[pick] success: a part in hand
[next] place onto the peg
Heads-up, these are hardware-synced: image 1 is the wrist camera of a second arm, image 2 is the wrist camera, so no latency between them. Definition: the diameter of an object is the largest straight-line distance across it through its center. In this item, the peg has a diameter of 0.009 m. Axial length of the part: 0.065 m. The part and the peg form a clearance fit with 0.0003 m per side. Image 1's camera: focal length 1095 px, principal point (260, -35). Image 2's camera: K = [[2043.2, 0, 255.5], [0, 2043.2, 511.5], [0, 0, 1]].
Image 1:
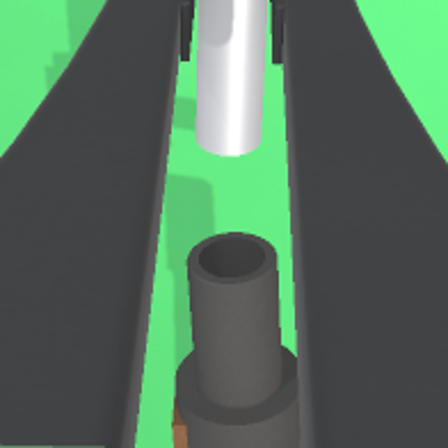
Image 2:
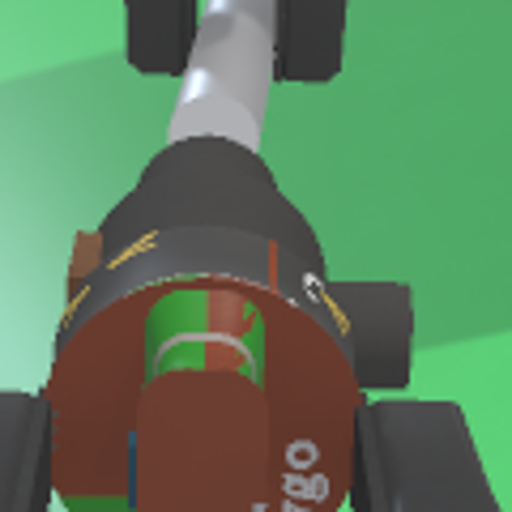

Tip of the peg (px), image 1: (228, 136)
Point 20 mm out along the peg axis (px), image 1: (224, 251)
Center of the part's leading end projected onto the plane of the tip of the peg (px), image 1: (236, 141)
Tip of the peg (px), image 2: (213, 138)
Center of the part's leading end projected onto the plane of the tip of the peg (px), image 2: (224, 129)
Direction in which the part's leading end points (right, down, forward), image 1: [-0.04, -0.94, -0.35]
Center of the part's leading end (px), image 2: (207, 206)
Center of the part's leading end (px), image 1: (232, 257)
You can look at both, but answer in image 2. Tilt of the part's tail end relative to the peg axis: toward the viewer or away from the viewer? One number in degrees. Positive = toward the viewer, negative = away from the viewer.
6
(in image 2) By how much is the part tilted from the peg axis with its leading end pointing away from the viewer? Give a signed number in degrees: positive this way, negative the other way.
6
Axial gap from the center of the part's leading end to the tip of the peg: 20.2 mm
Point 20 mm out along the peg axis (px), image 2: (195, 215)
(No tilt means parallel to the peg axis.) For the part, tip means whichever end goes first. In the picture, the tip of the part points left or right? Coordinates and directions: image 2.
left
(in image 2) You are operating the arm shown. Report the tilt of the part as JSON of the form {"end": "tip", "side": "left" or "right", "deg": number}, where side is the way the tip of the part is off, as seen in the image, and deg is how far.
{"end": "tip", "side": "left", "deg": 3}
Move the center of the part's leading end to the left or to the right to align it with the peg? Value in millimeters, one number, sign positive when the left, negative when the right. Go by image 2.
0.9
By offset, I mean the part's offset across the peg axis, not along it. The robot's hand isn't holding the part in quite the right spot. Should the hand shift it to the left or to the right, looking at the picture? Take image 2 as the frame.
It should shift it to the left.
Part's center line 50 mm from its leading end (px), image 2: (202, 424)
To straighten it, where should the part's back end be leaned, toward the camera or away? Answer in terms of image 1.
It should be leaned away from the camera.
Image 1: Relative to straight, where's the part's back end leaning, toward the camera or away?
It's leaning toward the camera.
